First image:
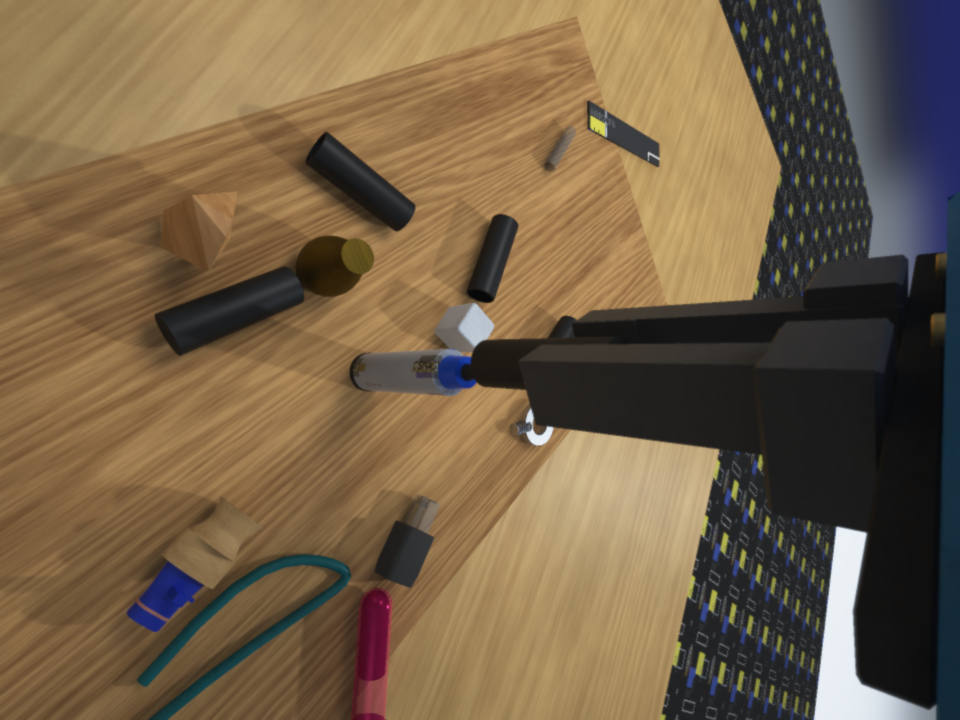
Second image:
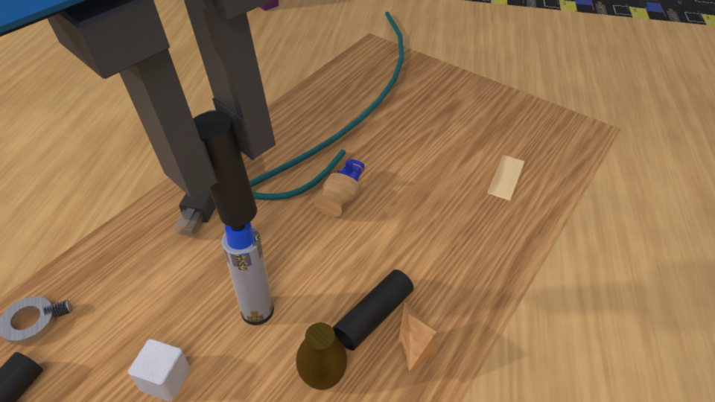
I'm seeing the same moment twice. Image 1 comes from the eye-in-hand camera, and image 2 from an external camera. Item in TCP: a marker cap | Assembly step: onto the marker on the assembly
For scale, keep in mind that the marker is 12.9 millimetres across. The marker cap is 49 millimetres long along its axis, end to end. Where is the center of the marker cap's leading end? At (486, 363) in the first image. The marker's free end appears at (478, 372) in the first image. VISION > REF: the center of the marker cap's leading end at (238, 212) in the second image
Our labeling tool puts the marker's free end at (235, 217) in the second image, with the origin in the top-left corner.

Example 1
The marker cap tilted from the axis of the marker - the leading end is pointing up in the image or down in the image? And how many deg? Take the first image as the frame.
2 degrees up
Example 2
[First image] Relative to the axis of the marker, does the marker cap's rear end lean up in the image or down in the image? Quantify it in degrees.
2 degrees down
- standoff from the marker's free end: 5.7 mm
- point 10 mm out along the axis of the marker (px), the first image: (498, 372)
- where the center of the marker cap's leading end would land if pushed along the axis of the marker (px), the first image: (475, 363)
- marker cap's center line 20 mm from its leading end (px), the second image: (227, 180)
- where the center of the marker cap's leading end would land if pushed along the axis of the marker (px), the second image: (240, 221)
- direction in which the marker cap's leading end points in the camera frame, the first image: [-0.72, -0.02, 0.69]
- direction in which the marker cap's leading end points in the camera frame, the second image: [0.06, 0.69, 0.73]
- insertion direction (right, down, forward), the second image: [-0.01, 0.68, 0.73]
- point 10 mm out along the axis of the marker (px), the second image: (232, 202)
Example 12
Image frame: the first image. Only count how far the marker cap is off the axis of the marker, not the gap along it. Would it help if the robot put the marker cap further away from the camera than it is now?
Yes
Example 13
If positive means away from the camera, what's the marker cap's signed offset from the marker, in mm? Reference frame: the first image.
-1.4 mm
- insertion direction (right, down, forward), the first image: [-0.67, 0.01, 0.74]
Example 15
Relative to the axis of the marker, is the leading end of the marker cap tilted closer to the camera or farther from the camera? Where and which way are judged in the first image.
closer
